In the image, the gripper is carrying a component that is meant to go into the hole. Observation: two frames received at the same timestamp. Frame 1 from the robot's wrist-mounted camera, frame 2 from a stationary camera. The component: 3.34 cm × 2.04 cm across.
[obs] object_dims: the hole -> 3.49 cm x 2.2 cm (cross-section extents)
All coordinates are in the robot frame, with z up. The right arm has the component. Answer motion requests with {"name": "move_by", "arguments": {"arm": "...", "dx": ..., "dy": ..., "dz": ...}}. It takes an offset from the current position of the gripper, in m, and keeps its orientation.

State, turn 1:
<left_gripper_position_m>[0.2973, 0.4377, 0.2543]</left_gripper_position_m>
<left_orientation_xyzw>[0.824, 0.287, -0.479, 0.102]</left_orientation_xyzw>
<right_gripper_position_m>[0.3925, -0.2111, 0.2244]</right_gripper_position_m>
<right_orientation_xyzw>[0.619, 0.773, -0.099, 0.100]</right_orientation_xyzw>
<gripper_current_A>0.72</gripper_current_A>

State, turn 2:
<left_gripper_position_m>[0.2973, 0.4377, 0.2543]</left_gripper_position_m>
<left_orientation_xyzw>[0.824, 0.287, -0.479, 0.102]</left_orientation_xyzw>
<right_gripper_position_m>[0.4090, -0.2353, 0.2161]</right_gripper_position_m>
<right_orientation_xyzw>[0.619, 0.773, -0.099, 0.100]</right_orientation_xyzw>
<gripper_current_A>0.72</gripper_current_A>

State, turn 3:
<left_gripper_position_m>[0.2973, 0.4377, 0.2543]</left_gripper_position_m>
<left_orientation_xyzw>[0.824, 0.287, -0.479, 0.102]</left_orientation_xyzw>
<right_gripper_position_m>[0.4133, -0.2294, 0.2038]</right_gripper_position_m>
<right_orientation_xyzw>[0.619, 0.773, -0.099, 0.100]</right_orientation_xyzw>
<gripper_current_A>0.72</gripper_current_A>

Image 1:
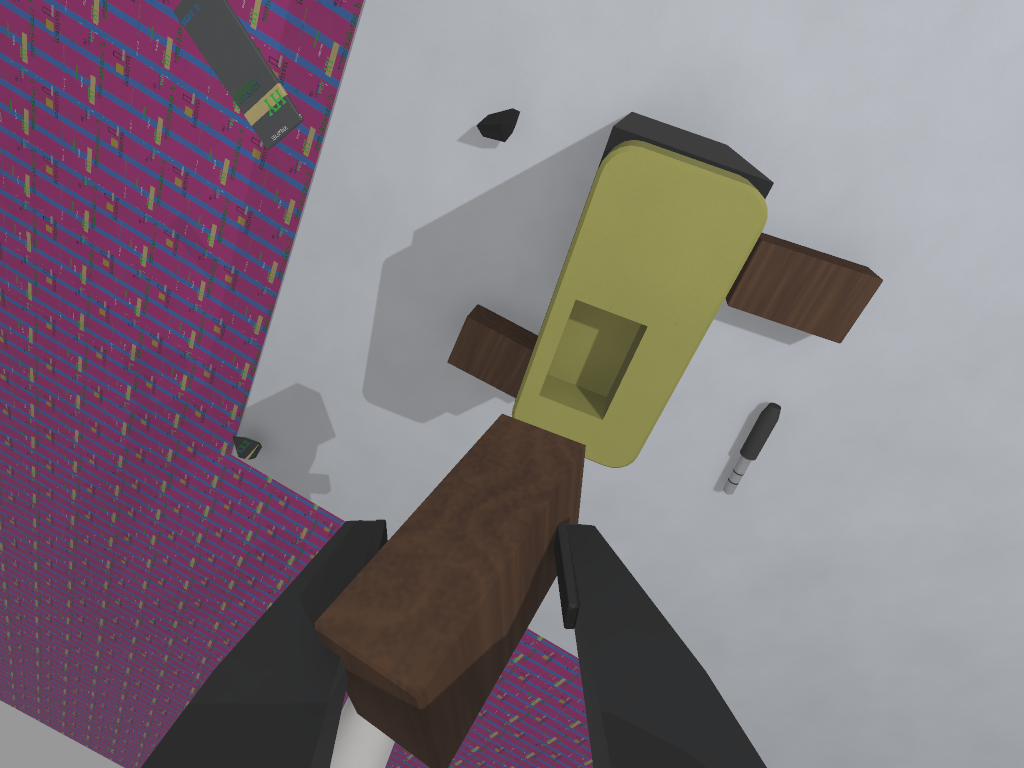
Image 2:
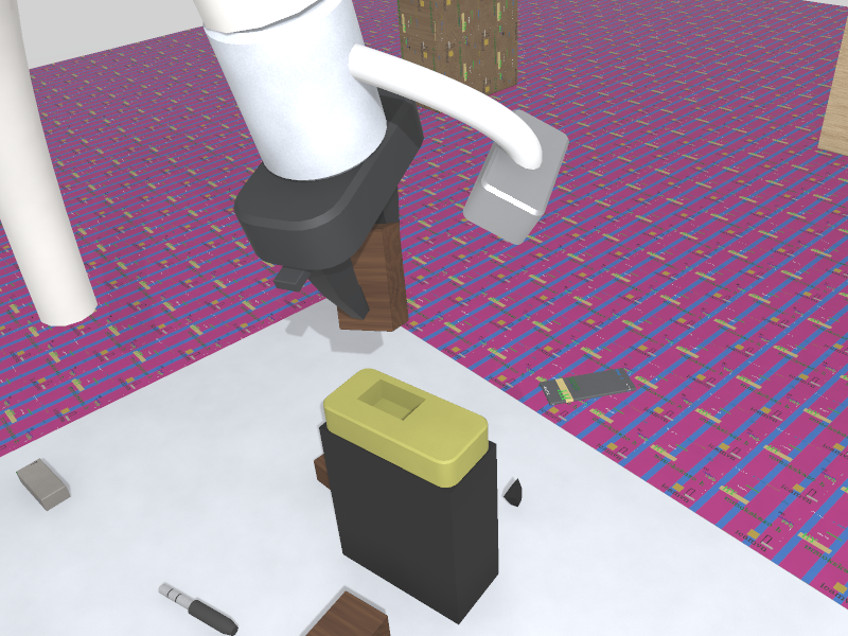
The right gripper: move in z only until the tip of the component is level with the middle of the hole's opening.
{"name": "move_by", "arguments": {"arm": "right", "dx": 0.0000, "dy": 0.0000, "dz": -0.0480}}
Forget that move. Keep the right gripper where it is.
{"name": "move_by", "arguments": {"arm": "right", "dx": 0.0000, "dy": 0.0000, "dz": 0.0000}}
